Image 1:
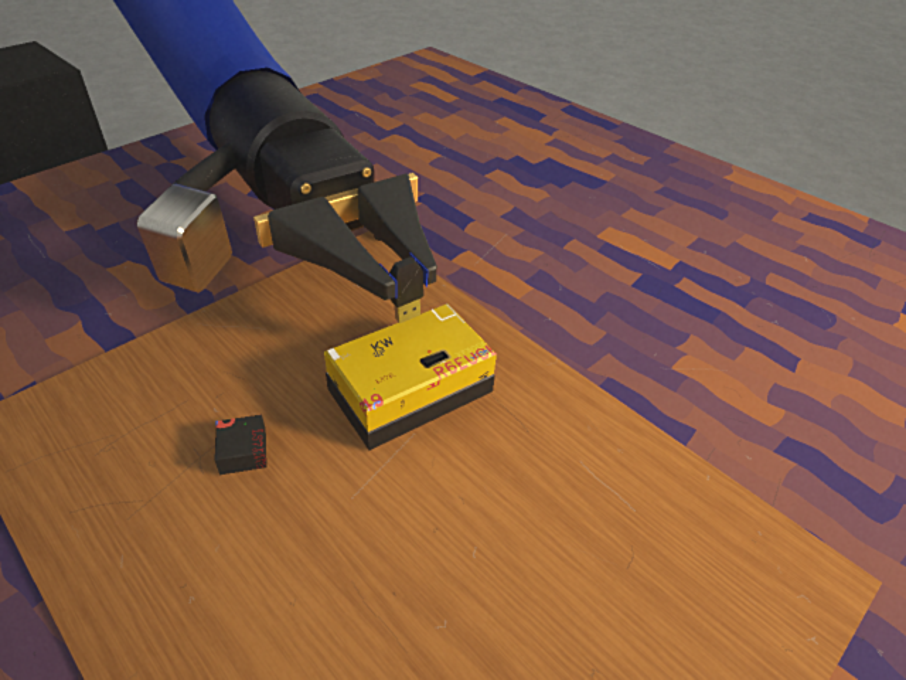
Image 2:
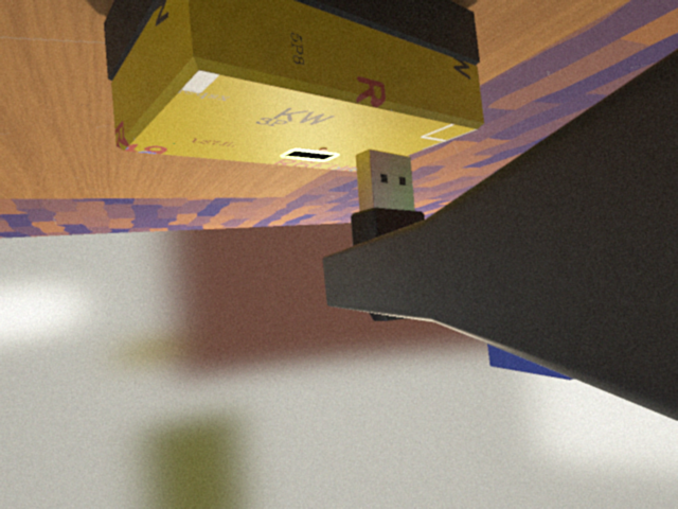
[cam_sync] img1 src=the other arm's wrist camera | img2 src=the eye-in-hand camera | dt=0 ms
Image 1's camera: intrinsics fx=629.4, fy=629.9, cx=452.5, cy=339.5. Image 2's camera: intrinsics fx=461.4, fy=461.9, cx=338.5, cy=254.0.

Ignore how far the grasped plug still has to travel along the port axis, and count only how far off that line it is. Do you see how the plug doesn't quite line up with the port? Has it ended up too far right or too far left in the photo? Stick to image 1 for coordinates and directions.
It's ended up too far left.
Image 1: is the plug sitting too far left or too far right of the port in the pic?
too far left
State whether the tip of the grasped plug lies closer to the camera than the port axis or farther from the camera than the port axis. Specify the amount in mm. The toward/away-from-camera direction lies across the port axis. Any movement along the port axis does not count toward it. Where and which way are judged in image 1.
farther, 21.6 mm
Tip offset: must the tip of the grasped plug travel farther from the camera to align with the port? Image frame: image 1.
no
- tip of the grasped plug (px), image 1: [407, 316]
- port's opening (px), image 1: [435, 358]
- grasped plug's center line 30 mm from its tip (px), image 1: [405, 268]
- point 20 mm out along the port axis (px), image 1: [436, 327]
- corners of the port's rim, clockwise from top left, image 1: [420, 360], [443, 350], [449, 357], [426, 367]
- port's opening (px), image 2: [310, 155]
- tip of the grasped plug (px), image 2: [383, 155]
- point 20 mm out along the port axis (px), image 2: [318, 234]
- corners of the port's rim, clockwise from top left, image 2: [283, 155], [294, 149], [336, 154], [324, 160]
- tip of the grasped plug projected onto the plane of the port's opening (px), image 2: [379, 121]
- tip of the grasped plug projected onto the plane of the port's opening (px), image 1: [407, 327]
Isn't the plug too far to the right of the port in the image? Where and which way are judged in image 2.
Yes
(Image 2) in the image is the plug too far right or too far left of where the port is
too far right
